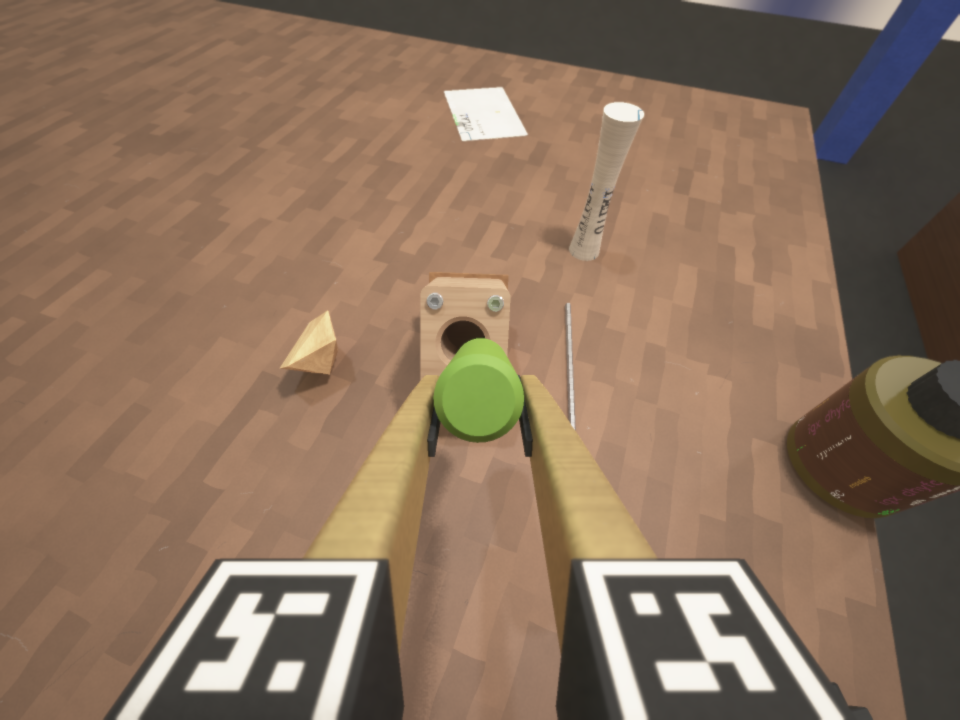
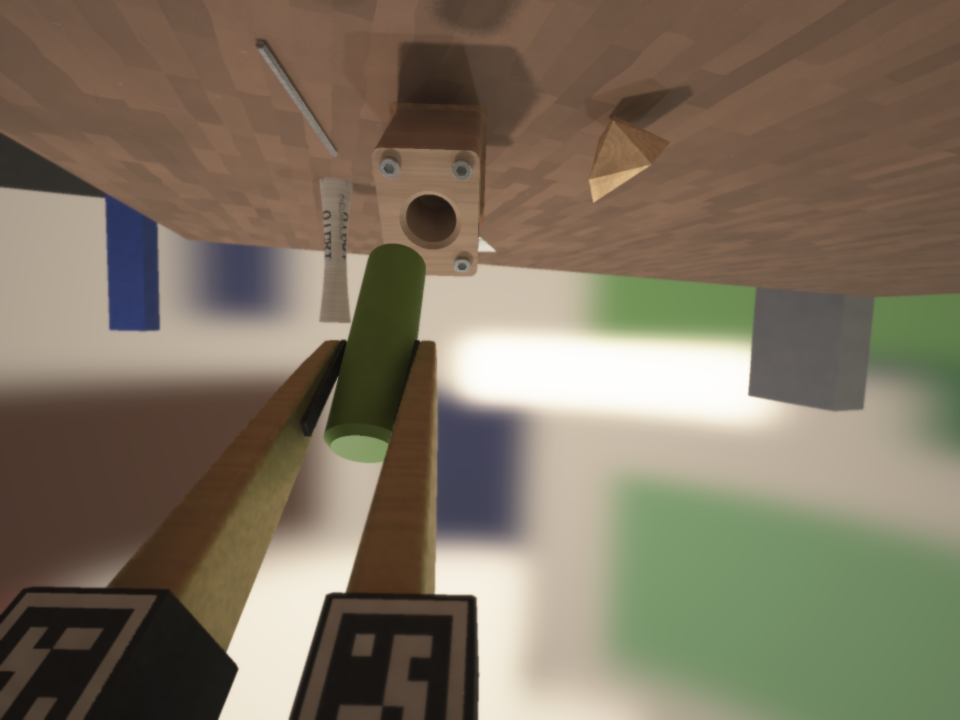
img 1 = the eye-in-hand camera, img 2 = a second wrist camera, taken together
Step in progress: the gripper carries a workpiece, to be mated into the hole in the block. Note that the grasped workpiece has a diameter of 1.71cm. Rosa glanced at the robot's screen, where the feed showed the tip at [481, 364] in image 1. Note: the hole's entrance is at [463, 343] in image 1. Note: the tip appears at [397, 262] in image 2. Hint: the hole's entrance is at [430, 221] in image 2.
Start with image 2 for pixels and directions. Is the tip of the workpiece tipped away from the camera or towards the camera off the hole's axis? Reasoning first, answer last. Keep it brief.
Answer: If it were straight, the workpiece would be seen about 33° from end-on
It's seen about 42° from end-on
Its back end leans 42 - 33 = 9° away from the camera, so its tip points towards the camera
=> Towards
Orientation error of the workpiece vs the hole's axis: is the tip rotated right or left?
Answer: Left
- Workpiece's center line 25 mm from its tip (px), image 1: [480, 374]
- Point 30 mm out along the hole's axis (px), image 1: [459, 365]
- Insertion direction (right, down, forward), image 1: [0.00, -0.26, 0.97]
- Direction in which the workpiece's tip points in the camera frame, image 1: [0.01, -0.10, 0.99]
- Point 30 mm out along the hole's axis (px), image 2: [419, 268]
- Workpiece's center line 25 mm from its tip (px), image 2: [386, 326]
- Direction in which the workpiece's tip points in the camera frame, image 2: [0.01, -0.80, 0.60]
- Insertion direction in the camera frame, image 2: [0.02, -0.69, 0.72]
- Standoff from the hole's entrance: 27.5 mm
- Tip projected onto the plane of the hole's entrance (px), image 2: [410, 220]
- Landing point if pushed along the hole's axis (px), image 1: [480, 344]
